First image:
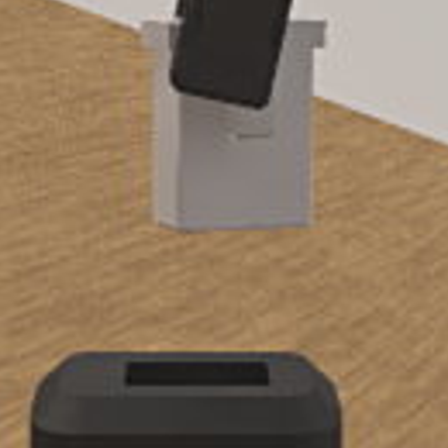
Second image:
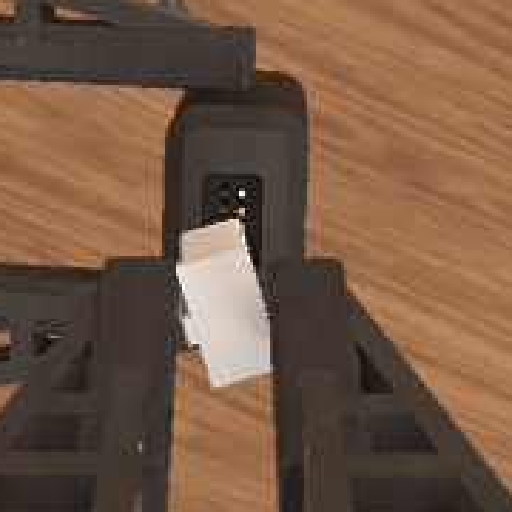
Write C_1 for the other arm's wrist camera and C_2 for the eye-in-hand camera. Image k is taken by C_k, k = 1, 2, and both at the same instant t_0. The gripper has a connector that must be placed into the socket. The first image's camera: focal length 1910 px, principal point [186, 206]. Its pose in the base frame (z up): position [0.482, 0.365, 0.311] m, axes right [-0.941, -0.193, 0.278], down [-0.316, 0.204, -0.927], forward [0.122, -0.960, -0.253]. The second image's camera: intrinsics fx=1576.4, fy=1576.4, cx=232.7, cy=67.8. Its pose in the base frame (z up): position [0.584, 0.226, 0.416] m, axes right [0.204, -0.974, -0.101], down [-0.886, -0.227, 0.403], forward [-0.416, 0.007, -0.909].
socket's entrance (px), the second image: [231, 222]
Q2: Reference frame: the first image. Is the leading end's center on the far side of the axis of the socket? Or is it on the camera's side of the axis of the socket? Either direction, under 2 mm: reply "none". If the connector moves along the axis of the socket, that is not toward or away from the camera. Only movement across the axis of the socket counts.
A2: none
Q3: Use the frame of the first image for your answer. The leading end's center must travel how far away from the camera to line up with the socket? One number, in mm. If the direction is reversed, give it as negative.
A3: +0.3
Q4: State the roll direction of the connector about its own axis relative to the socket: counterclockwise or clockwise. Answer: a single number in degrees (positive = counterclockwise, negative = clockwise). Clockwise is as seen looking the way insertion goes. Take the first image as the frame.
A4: +18
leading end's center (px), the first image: [232, 225]
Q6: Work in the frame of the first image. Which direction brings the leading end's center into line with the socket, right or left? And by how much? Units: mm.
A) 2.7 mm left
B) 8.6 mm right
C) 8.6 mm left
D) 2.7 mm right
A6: A
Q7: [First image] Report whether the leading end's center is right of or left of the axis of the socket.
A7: right
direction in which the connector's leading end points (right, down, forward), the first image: [0.00, 0.99, 0.13]
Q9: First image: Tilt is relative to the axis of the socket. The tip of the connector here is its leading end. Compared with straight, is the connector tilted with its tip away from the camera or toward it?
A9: It's tilted with its tip toward the camera.
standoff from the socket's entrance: 12.1 mm
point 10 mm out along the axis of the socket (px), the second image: [228, 244]
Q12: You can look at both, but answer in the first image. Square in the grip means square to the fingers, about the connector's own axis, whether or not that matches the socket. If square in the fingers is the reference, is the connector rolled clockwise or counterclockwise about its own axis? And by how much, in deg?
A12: counterclockwise, 17°
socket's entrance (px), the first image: [196, 373]
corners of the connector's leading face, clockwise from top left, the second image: [178, 234], [238, 216], [267, 313], [208, 330]
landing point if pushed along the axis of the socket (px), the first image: [231, 374]
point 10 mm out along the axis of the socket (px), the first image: [197, 250]
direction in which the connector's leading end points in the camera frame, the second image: [-0.04, -0.14, 0.99]
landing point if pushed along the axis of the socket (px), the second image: [228, 245]
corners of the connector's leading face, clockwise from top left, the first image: [151, 222], [283, 216], [314, 227], [177, 233]
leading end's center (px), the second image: [223, 273]
